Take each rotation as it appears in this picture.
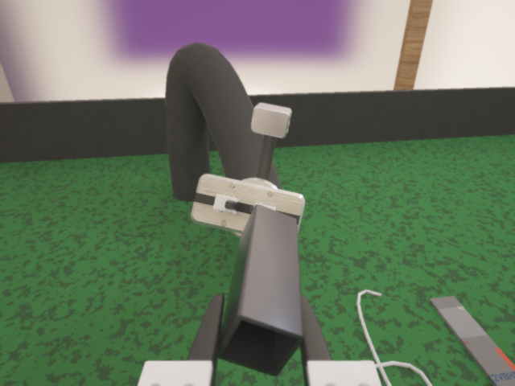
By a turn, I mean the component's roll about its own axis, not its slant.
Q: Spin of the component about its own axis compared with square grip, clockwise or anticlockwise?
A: Clockwise
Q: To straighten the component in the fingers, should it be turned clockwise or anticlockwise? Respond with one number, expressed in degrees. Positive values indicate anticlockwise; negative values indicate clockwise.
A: 22
